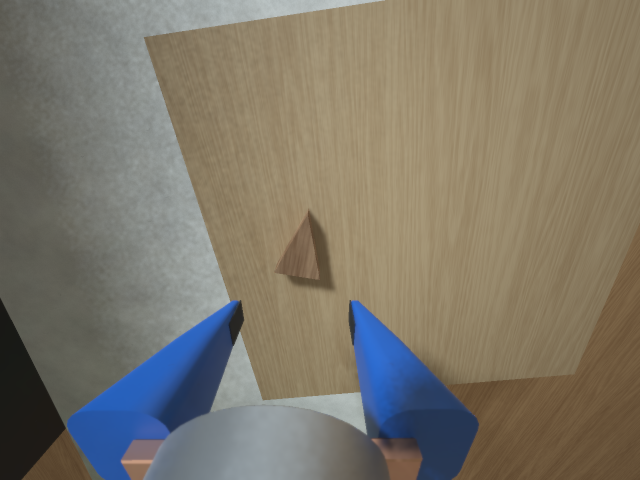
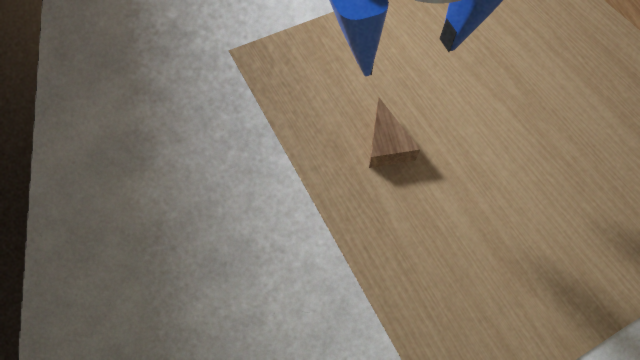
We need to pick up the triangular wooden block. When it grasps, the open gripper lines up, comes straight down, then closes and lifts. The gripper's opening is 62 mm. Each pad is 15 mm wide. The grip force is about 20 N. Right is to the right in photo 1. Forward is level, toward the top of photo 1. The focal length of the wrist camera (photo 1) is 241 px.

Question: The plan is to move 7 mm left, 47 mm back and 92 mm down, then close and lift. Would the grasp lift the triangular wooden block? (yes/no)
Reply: no
